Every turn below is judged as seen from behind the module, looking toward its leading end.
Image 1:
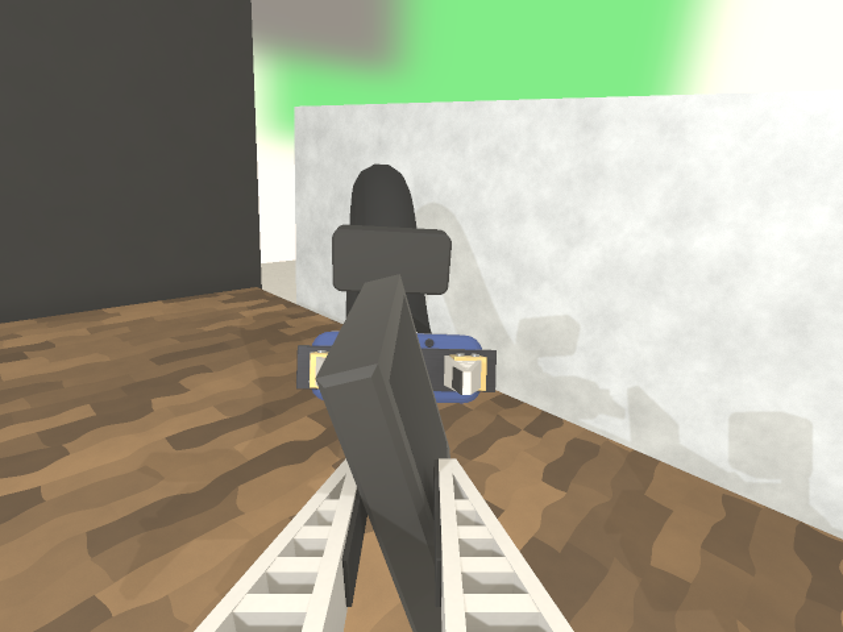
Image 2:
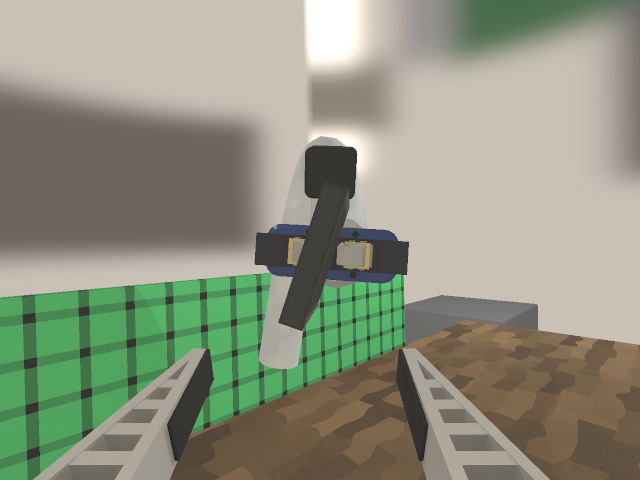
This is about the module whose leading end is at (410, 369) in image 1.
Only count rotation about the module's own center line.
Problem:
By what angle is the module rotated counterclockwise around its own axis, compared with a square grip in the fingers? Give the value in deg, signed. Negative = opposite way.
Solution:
14
